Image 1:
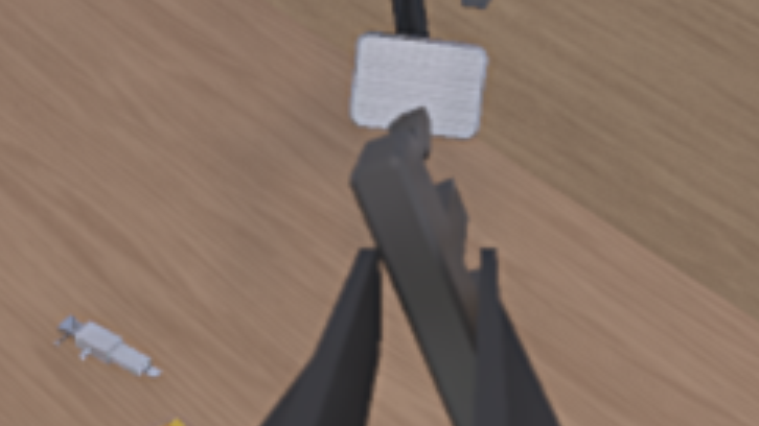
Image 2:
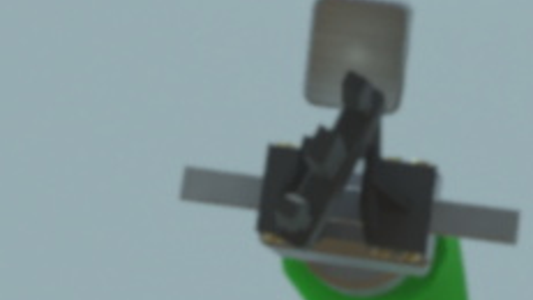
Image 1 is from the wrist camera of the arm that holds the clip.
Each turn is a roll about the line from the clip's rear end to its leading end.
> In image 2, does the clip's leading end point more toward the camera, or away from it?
toward
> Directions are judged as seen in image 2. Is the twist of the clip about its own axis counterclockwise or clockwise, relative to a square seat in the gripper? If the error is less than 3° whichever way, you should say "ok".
clockwise
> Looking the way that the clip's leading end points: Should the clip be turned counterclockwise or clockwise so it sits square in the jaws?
clockwise
